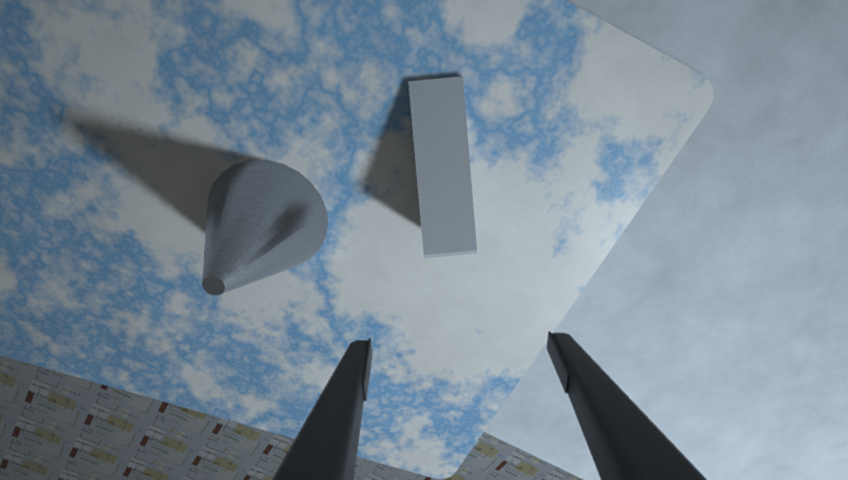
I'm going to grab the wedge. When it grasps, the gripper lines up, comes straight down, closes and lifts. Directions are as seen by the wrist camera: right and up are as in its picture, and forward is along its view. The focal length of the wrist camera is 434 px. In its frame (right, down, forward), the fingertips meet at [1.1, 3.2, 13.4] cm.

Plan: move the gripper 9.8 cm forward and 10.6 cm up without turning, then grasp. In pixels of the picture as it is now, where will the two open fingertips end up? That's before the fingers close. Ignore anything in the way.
[394, 102] and [495, 99]

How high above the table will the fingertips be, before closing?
1.1 cm

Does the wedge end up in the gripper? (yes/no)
no
